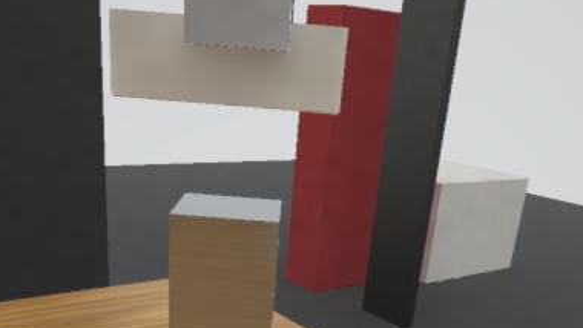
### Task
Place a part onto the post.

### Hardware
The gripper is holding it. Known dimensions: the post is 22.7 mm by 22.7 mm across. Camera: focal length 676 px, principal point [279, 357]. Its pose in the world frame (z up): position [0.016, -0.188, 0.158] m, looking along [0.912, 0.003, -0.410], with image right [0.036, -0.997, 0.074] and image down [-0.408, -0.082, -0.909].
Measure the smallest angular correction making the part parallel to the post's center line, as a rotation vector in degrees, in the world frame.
[0, 0, 0]

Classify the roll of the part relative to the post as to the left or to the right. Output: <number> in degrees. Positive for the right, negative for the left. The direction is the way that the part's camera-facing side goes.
0

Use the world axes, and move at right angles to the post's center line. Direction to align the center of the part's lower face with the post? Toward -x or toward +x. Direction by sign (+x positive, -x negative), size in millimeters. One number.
0

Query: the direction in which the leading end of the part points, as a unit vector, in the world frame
[0.00, 0.00, -1.00]

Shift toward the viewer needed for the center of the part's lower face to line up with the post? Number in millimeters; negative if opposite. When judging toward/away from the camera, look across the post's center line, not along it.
0

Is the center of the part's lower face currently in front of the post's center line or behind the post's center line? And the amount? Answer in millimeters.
0 mm
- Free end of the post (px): [229, 206]
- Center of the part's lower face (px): [234, 98]
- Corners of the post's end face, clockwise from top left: [185, 192], [281, 200], [279, 222], [169, 213]
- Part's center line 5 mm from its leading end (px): [235, 72]
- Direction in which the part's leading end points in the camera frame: [-0.07, 0.91, 0.41]
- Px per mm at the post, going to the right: 4.5
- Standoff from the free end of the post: 22 mm
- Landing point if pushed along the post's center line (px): [229, 206]
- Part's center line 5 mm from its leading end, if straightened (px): [235, 72]
